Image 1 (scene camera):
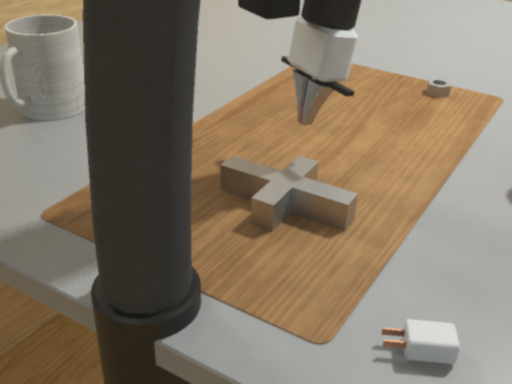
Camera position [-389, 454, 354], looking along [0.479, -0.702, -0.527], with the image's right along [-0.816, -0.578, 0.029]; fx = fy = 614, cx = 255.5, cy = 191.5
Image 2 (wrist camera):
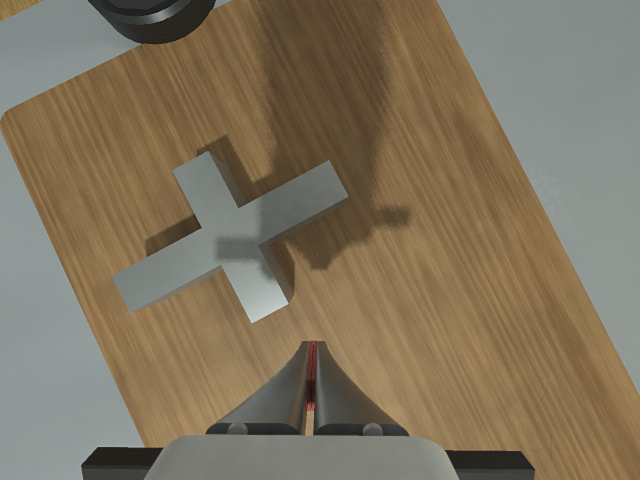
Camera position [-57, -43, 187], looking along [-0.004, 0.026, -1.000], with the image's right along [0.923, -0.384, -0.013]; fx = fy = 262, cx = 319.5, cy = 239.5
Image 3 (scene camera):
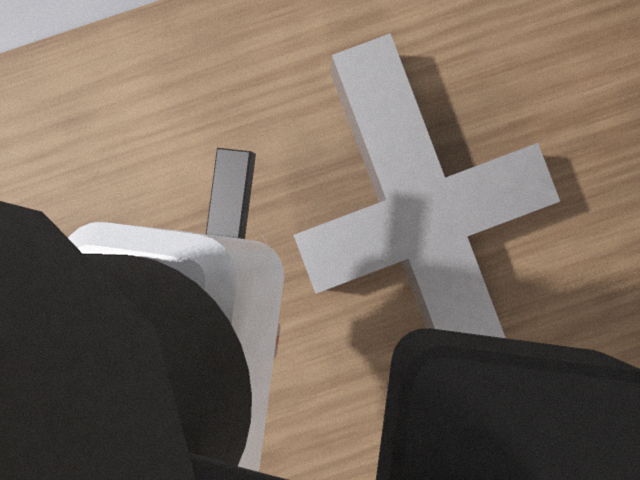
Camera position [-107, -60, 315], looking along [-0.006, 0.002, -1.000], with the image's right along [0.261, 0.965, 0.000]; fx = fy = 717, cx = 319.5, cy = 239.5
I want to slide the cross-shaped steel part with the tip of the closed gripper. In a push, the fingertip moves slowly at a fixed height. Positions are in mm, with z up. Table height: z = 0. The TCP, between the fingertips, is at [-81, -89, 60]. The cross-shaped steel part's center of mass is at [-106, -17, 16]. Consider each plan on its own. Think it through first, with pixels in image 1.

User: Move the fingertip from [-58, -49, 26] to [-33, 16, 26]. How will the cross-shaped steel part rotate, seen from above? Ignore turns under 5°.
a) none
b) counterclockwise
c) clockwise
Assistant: Center of mass: [286, 191]
Path: [266, 158] to [212, 174]
Looking along the push, its line passes 56 mm right of the center of mass.
Pushing on the right turns it counterclockwise.
Answer: b

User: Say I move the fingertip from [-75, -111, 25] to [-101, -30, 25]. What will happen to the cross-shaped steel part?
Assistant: Center of mass: [286, 191]
Path: [307, 142] to [290, 177]
The line of the push goes through the center of mass.
That leaves almost no lever to turn it.
Answer: It slides along with almost no turn.
